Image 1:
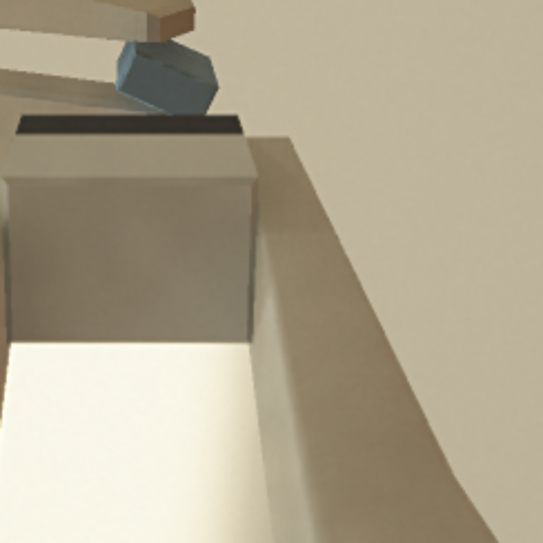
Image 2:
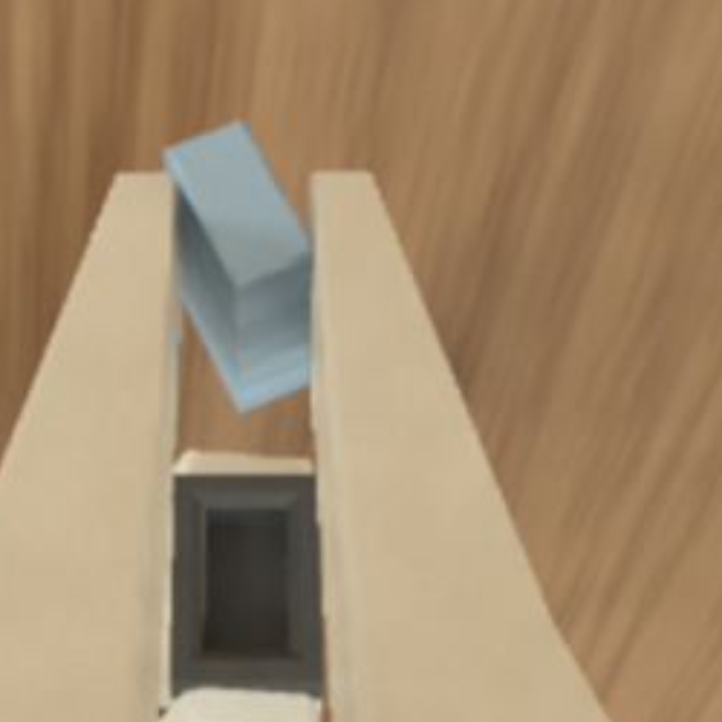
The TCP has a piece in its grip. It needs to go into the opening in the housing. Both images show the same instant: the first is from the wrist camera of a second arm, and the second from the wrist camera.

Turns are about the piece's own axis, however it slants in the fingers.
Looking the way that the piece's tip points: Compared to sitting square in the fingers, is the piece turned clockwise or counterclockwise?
Counterclockwise
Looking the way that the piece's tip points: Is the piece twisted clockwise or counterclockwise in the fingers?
Counterclockwise
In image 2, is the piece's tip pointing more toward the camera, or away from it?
Away
